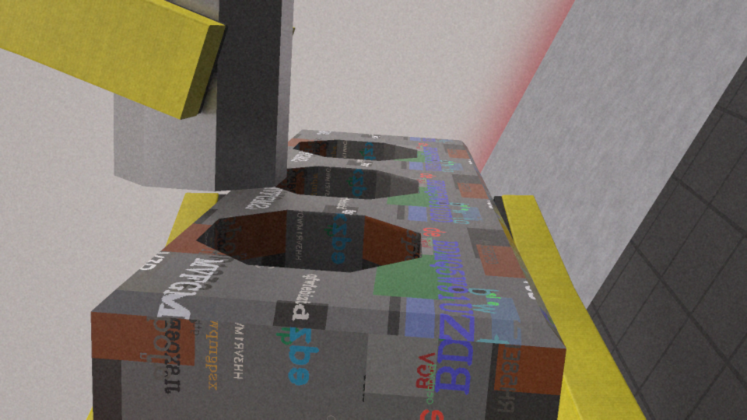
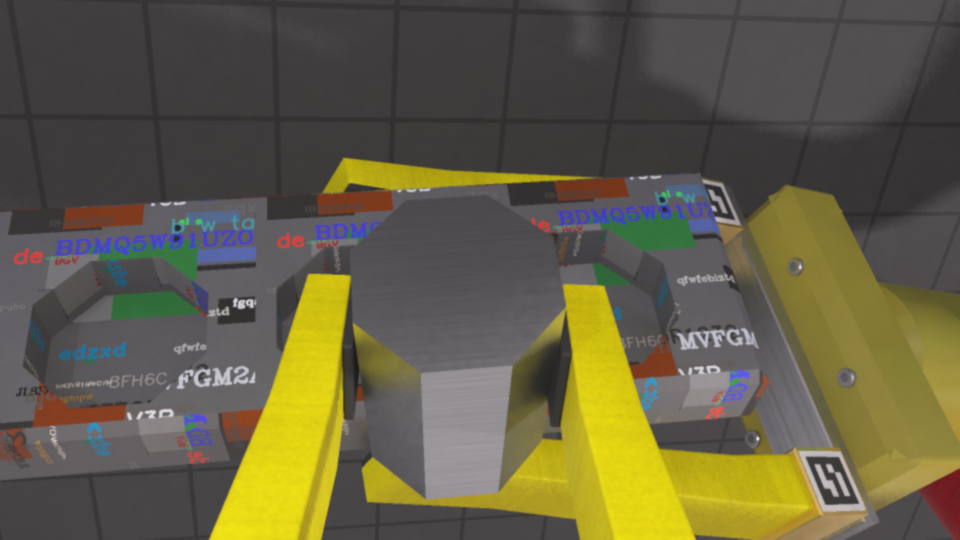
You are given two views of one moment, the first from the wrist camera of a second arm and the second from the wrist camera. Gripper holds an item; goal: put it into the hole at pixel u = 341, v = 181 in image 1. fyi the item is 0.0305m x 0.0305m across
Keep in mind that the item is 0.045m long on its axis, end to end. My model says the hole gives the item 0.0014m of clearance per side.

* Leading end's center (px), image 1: (203, 176)
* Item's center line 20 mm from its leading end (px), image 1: (205, 72)
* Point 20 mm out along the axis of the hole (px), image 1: (346, 86)
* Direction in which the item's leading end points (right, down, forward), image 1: [-0.06, 0.98, 0.19]
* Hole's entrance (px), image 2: (362, 311)
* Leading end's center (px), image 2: (453, 417)
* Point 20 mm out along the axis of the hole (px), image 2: (358, 251)
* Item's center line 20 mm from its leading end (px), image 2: (454, 362)
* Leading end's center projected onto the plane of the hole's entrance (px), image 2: (453, 422)
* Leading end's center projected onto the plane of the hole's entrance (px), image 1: (203, 186)

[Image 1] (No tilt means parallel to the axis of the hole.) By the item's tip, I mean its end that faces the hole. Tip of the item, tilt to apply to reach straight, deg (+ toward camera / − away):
-2°

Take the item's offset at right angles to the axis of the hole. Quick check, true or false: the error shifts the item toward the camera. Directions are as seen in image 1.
True
